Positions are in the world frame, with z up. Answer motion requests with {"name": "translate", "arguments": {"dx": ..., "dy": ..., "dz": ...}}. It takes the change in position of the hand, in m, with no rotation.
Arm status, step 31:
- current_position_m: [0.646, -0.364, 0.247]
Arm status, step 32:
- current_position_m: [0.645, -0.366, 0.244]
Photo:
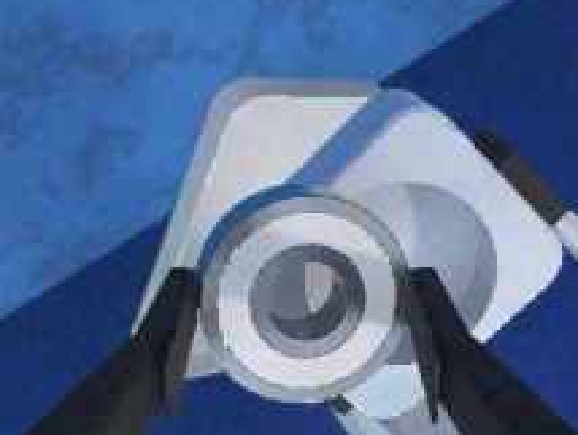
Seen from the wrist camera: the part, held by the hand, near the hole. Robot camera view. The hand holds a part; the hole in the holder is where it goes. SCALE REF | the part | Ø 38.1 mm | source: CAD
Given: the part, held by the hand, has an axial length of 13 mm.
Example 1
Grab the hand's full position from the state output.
[0.645, -0.366, 0.244]
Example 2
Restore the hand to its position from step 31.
{"name": "translate", "arguments": {"dx": 0.001, "dy": 0.002, "dz": 0.003}}
